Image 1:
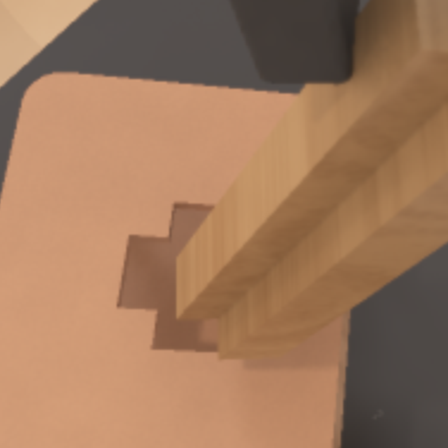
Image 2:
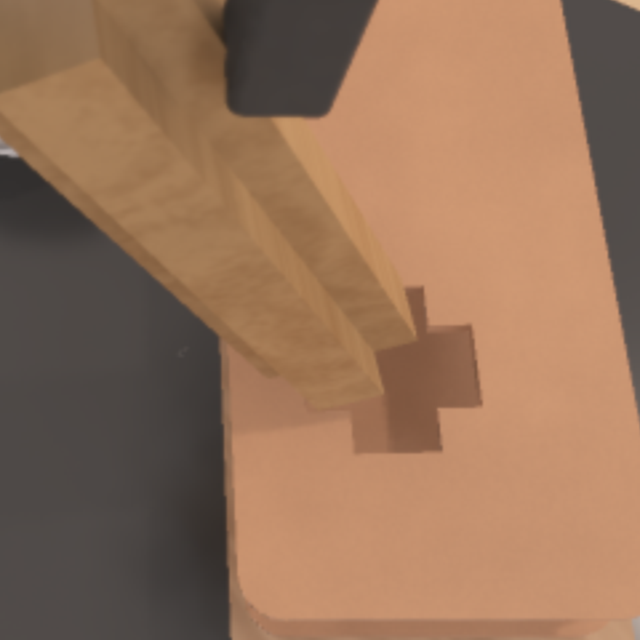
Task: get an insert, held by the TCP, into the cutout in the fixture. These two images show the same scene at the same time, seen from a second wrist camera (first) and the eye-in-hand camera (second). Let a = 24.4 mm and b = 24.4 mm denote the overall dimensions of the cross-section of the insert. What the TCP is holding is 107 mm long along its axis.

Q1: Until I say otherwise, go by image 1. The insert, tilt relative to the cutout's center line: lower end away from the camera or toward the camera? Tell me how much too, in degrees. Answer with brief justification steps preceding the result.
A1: Lower end at [247, 289]
50 mm back along its center line: [339, 200]
If it were straight, that would be at [237, 182]
The difference has a component of 28.2 px toward the camera
At about 6.9 px/mm, that's 28.2 / 6.9 = 4.1 mm
Its top leans asin(4.1 / 50) = 5° that way, so its lower end points away from the camera
So: 5° away
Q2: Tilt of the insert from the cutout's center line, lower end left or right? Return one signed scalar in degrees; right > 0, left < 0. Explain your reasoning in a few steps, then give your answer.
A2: Lower end at [247, 289]
50 mm back along its center line: [339, 200]
If it were straight, that would be at [237, 182]
The difference has a component of 98.1 px right
At about 7.5 px/mm, that's 98.1 / 7.5 = 13.1 mm
Its top leans asin(13.1 / 50) = 15° that way, so its lower end points left
So: -15
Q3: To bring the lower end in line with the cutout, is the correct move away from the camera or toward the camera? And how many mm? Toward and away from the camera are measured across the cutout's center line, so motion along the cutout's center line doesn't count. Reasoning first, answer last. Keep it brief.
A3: Image 1: lower end at [247, 289], cutout at [201, 275]
Image 2: lower end at [334, 329], cutout at [389, 367]
Let g be the gap along the axis, d the offset away from image 1's camera, and s the offset to the right in image 1
s ≈ 7.4 mm
In image 1 it looks -4.1 mm out along the axis: 0.3 g + 0.95 d - 0.06 s = -4.1
In image 2 it looks 3.4 mm out along the axis: 0.29 g - 0.79 d - 0.54 s = 3.4
Solving: g = 8.1 mm, d = -6.4 mm
So: 6.4 mm away
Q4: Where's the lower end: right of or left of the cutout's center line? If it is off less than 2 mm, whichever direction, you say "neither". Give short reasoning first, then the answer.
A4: Lower end at [247, 289], cutout at [201, 275]
Gap along the axis ≈ 8.2 mm
Pushed straight in, it lands at [248, 301]
Its miss has a component of 42.4 px right
Scale that way ≈ 5.7 px/mm
Offset = 42.4 / 5.7 = 7.4 mm
So: Right
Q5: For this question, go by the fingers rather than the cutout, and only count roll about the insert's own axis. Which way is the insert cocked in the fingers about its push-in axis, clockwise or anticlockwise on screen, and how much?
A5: anticlockwise, 8°
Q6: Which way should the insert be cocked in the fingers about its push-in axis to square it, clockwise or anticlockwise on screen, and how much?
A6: clockwise, 8°
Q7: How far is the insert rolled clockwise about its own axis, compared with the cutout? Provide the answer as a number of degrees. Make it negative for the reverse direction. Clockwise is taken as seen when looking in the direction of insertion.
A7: -8
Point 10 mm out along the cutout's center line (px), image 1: [197, 258]
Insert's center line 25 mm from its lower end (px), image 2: [290, 276]
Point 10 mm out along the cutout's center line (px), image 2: [394, 349]
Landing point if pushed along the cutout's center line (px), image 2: [332, 344]
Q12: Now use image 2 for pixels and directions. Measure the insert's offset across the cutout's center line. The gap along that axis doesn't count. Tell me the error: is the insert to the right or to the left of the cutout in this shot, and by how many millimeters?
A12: To the left, 9.6 millimeters
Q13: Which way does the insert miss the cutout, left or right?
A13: left
